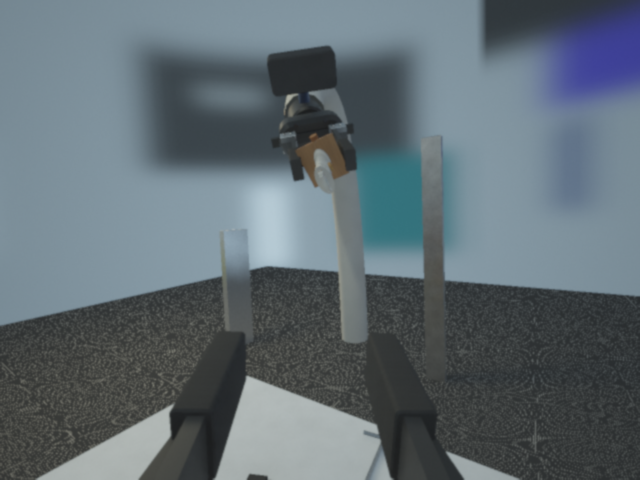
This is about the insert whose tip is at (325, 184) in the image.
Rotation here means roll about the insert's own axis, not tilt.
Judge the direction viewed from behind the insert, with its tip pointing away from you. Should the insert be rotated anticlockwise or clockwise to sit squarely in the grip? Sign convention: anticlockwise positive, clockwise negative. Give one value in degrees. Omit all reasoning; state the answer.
+17
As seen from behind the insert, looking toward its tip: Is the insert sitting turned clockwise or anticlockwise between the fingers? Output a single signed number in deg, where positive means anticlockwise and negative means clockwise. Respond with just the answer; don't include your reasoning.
-17
